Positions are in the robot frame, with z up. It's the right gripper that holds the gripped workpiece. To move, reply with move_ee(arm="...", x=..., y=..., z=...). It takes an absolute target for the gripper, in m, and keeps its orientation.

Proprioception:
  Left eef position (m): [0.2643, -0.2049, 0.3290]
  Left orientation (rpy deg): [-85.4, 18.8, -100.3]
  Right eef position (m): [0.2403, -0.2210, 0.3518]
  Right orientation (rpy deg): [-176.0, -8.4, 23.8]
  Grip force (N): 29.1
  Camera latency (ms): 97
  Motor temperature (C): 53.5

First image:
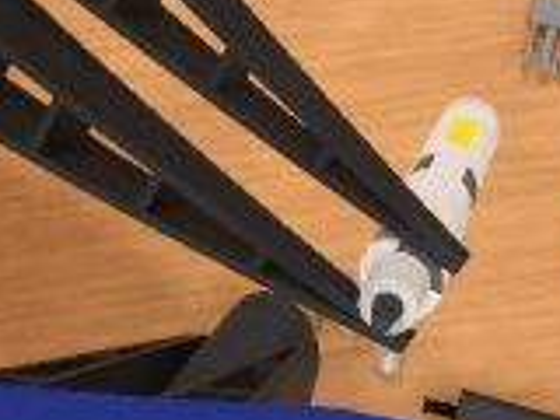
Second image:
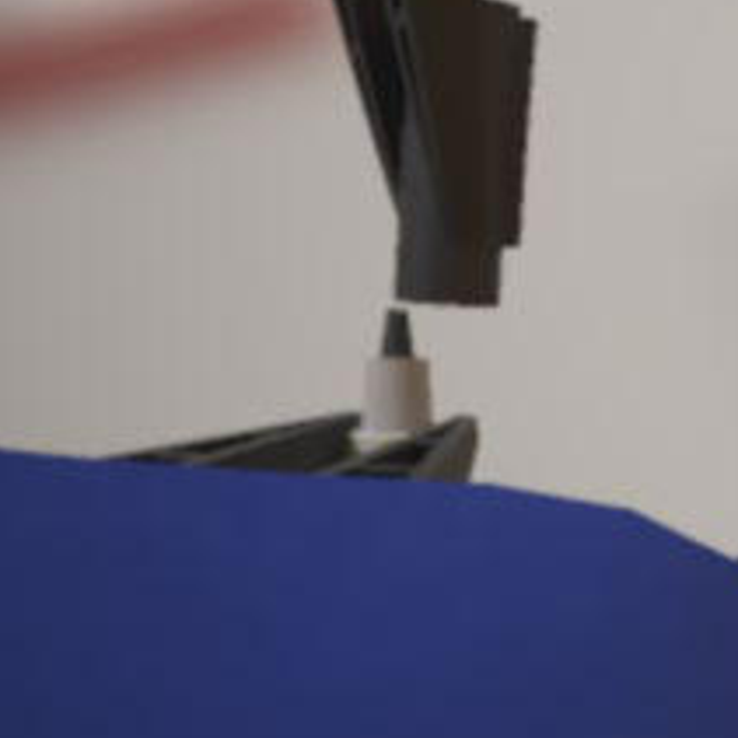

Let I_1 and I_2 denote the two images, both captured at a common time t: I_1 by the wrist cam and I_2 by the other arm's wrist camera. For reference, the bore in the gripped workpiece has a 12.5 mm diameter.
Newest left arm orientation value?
[-85.4, 18.8, -100.3]
